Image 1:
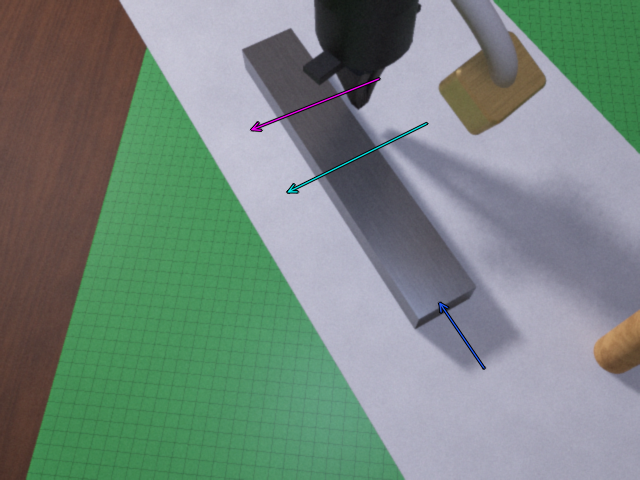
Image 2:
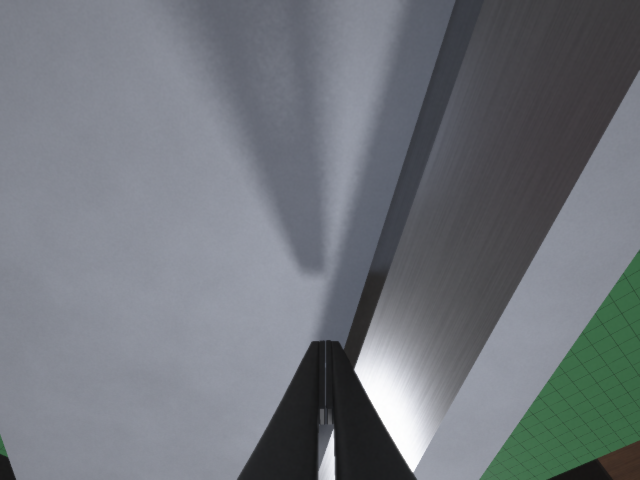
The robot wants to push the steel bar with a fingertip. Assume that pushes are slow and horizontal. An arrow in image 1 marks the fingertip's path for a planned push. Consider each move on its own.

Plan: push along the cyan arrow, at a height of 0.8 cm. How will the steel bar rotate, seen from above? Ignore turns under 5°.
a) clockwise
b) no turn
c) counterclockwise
c

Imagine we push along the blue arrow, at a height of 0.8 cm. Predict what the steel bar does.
It slides along with almost no turn.
